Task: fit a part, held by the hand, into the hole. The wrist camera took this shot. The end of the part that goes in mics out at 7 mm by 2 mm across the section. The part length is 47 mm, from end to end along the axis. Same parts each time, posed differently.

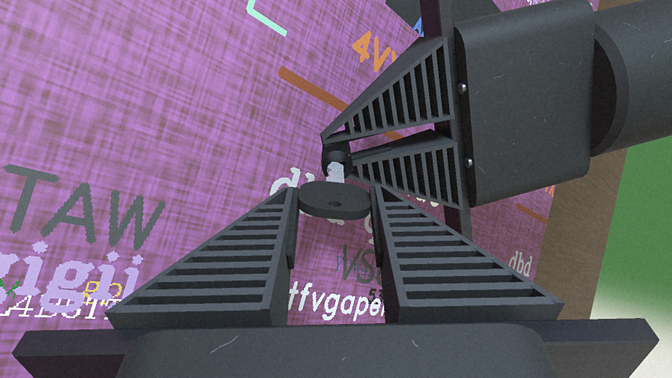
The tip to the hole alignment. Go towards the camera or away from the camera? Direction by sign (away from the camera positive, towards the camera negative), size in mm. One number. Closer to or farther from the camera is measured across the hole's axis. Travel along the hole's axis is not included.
0.8

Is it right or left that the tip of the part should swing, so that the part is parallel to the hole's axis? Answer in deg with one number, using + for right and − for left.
0

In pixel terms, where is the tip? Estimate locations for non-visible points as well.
(334, 164)

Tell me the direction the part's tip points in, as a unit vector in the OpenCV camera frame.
[-0.01, -0.38, 0.92]

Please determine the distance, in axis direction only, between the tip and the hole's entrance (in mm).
0.5

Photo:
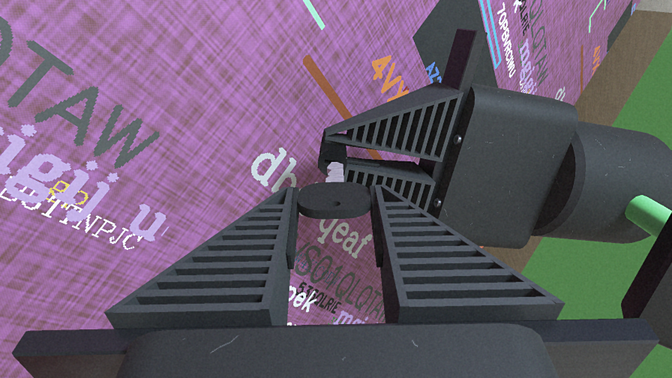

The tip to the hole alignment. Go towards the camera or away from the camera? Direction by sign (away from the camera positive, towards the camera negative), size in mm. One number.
4.3

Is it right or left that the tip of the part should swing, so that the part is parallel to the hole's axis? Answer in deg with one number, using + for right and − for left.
0

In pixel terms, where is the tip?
(334, 164)

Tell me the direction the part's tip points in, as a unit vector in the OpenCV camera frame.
[-0.01, -0.38, 0.92]

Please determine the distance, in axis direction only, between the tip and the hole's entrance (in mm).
14.2

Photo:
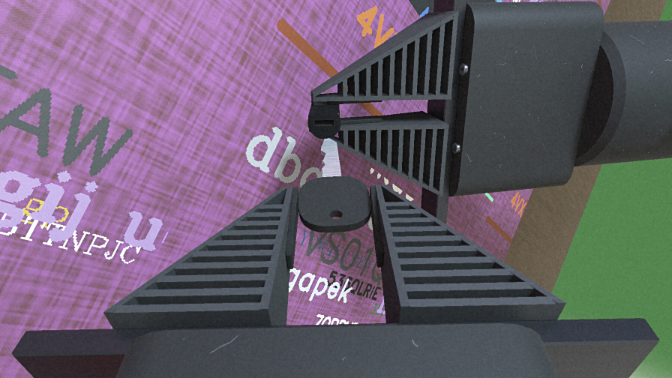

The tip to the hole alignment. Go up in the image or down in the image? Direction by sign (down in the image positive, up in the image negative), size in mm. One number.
-6.9

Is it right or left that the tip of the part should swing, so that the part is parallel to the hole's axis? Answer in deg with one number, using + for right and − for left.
4

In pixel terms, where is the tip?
(327, 140)

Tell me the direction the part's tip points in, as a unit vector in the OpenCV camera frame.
[-0.08, -0.67, 0.74]

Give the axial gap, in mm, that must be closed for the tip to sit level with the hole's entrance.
Unclear from nearly end-on: about 0 to 14 mm. A side view would settle it.

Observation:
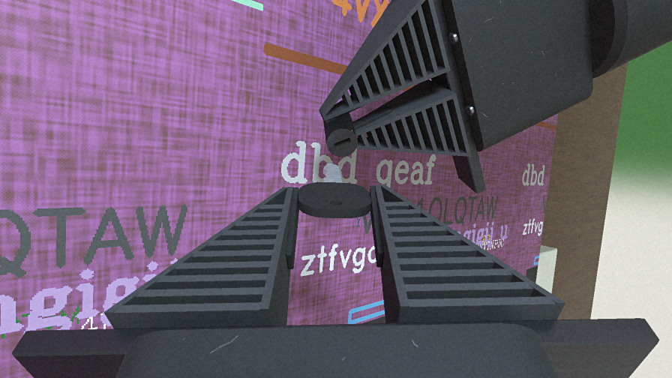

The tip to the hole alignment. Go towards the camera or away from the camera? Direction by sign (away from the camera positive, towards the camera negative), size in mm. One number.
-5.7

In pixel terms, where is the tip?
(329, 165)

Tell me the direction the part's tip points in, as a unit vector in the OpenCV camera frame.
[-0.06, -0.37, 0.93]

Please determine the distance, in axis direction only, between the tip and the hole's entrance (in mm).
7.4

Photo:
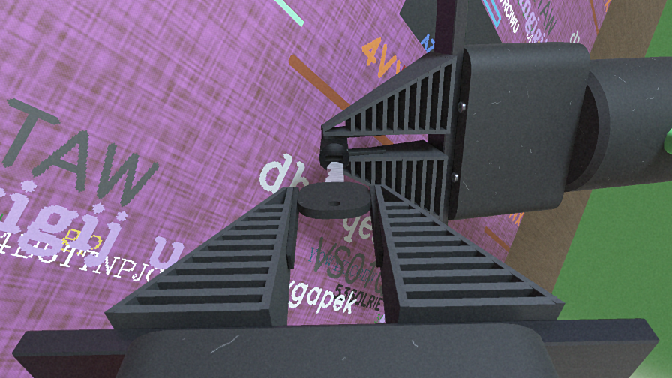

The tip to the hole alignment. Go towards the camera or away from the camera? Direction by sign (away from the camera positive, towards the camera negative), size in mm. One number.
0.0

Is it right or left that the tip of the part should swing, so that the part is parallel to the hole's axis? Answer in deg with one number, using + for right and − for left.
0

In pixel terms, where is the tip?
(334, 164)

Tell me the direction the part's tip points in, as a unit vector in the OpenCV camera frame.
[-0.01, -0.38, 0.92]

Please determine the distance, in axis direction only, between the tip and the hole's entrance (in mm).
8.1

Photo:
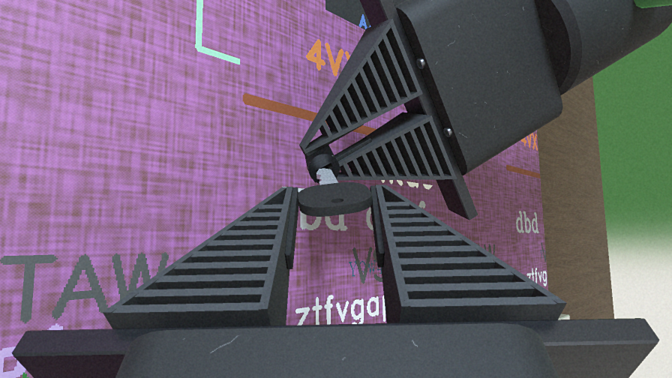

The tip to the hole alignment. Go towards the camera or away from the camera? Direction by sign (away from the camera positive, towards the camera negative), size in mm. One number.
0.0

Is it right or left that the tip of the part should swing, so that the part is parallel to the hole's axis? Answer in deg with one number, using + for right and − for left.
2

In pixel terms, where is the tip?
(321, 170)

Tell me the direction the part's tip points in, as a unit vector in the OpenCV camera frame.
[-0.15, -0.30, 0.94]

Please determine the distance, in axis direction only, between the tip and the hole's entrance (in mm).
1.0

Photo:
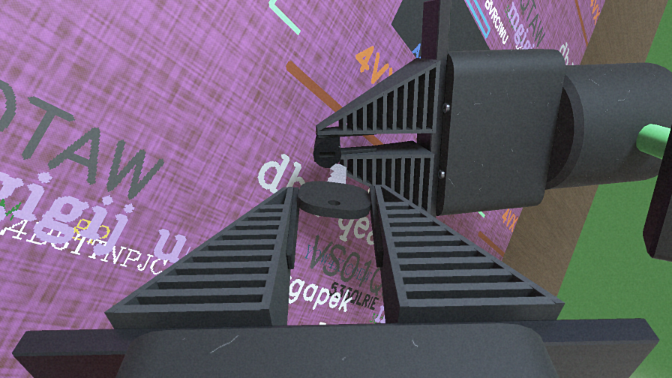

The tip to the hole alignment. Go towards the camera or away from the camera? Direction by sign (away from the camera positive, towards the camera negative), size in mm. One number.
1.0

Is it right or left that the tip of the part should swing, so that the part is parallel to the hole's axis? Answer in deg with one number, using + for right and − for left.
-2

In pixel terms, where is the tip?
(337, 166)

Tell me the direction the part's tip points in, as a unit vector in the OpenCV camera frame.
[0.03, -0.36, 0.93]

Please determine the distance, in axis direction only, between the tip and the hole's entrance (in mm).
21.4

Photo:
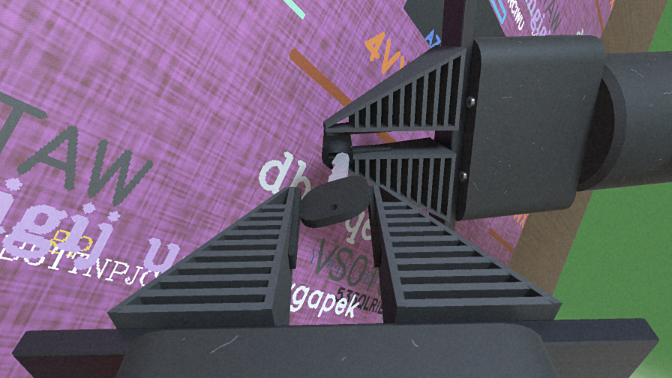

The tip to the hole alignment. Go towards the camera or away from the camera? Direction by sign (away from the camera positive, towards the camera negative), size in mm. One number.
0.1

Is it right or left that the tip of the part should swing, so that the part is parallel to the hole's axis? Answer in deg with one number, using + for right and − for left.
-4

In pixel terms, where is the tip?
(340, 155)

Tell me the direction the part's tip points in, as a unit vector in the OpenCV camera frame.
[0.06, -0.49, 0.87]

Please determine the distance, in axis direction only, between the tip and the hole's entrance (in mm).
0.7
